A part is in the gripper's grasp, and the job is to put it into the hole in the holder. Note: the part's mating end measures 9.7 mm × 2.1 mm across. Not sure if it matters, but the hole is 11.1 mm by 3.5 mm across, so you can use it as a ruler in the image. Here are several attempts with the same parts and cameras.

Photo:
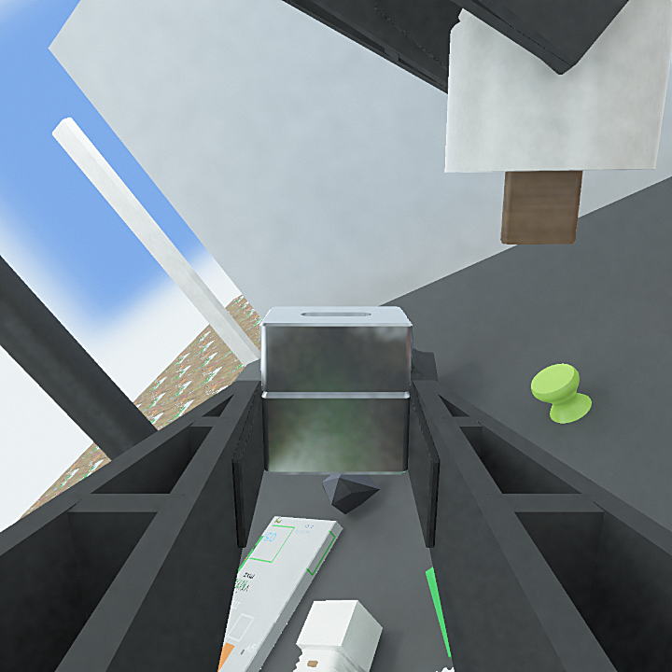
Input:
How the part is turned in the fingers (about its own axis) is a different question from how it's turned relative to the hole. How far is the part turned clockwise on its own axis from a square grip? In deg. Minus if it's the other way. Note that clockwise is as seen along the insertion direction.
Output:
0
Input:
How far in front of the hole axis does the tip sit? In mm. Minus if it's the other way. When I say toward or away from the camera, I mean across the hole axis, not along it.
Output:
5.2
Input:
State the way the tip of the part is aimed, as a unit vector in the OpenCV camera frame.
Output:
[0.01, 0.96, 0.28]

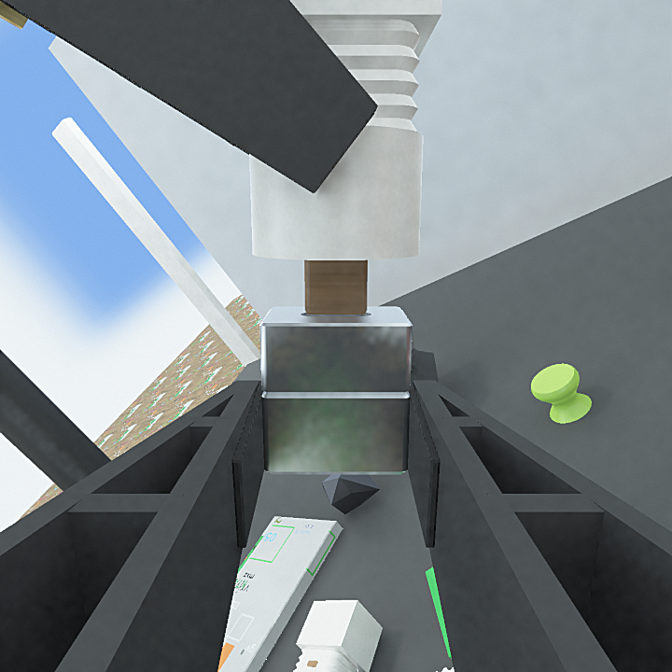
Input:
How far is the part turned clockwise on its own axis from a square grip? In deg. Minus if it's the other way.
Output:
0
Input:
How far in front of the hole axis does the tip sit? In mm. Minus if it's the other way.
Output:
0.0
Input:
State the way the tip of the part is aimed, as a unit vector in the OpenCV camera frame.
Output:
[0.00, 0.97, 0.22]

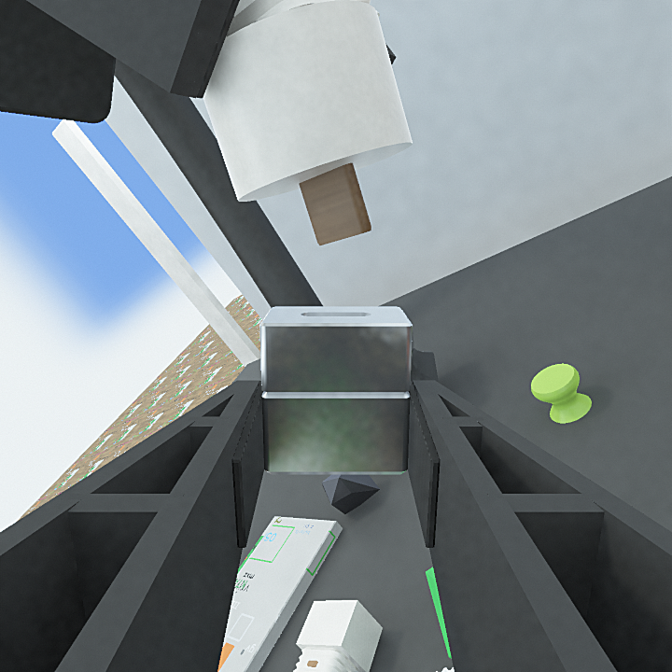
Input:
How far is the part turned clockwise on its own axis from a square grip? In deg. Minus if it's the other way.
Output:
2
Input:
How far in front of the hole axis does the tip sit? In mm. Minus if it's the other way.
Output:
5.1
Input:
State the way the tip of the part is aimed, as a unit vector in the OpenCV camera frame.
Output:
[0.30, 0.93, 0.20]

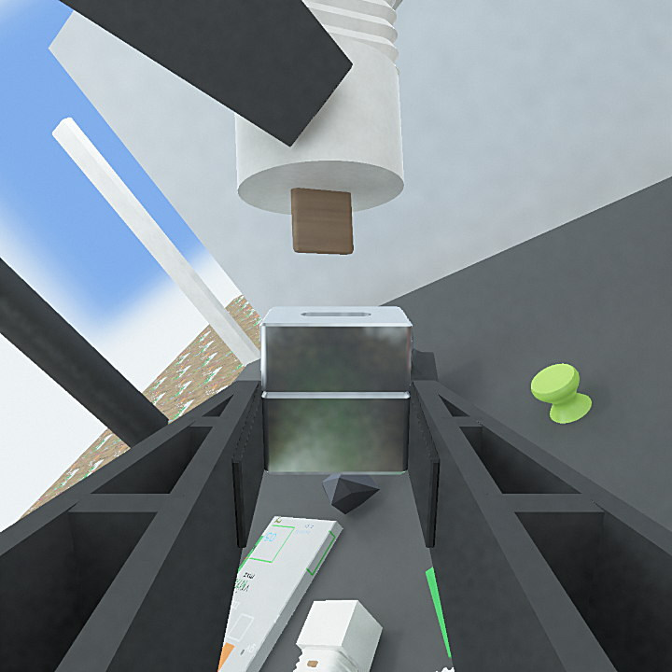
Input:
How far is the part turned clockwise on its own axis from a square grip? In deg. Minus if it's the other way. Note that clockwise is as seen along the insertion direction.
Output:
-24
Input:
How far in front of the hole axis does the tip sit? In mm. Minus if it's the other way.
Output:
0.6
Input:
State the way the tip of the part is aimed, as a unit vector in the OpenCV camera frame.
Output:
[0.05, 1.00, -0.06]

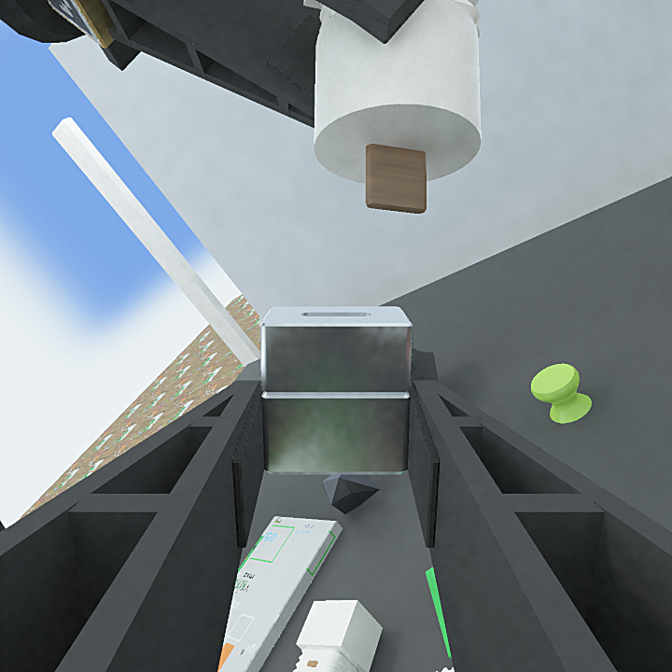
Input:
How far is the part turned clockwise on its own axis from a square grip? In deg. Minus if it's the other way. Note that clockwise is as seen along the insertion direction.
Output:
-15
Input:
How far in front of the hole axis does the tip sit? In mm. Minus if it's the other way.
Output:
-0.7
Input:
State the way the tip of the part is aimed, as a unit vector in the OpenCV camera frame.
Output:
[-0.01, 0.99, -0.15]

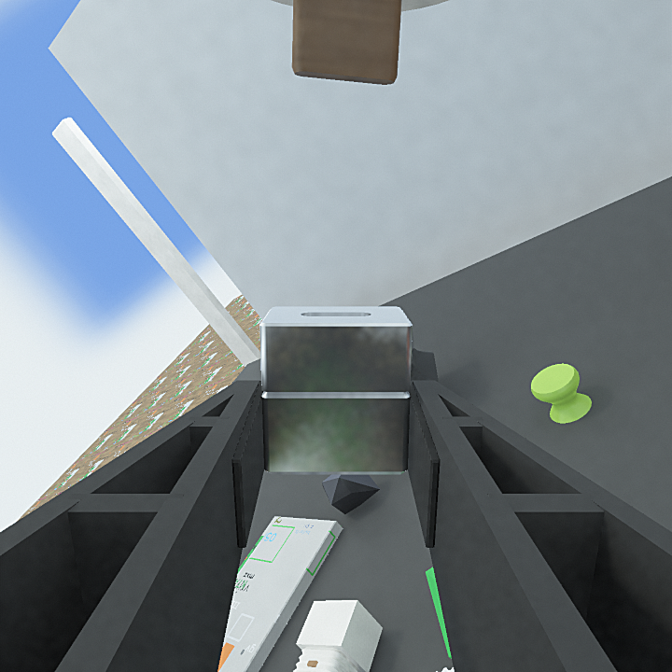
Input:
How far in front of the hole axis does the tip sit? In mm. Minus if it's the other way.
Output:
30.6
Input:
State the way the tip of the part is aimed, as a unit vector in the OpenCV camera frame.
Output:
[-0.04, 0.97, 0.22]

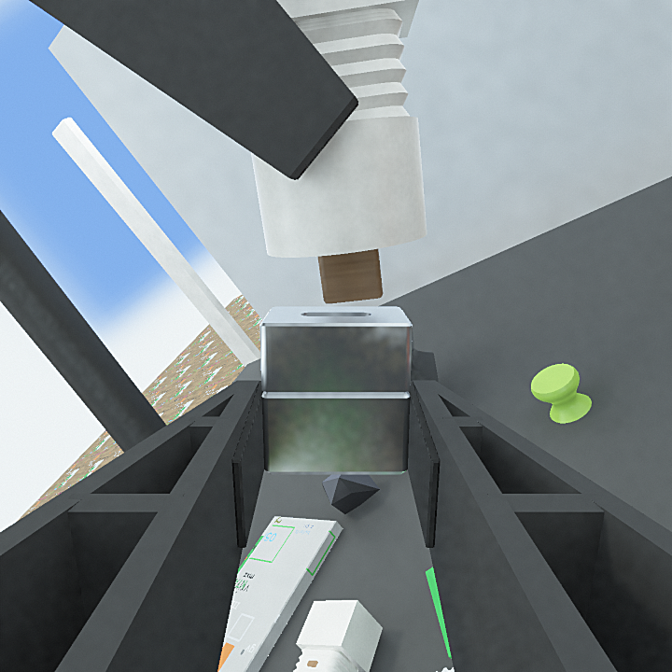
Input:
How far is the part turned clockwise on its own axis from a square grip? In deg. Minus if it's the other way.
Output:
-6
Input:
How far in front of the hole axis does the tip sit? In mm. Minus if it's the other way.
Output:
-3.7
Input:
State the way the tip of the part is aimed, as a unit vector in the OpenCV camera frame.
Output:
[0.13, 0.95, 0.28]

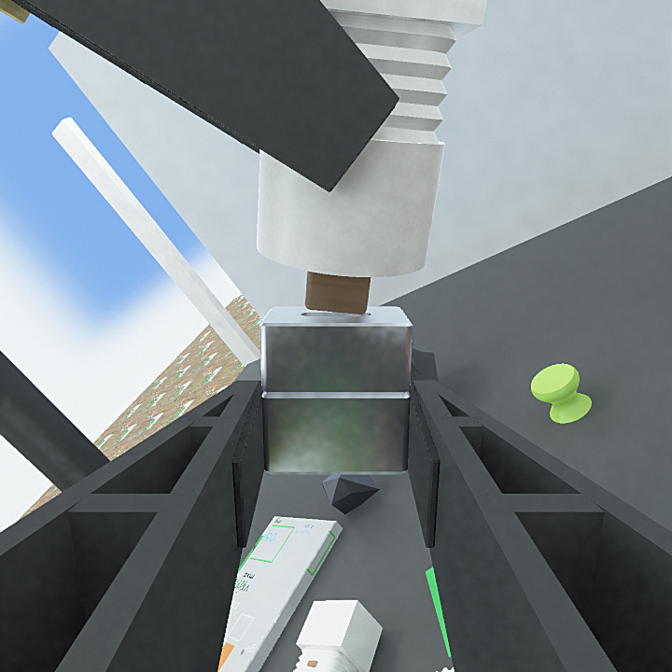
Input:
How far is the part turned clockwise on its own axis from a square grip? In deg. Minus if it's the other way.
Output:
0
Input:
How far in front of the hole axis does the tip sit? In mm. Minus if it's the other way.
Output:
0.1
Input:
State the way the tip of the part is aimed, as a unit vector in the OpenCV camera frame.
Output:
[-0.09, 0.92, 0.39]
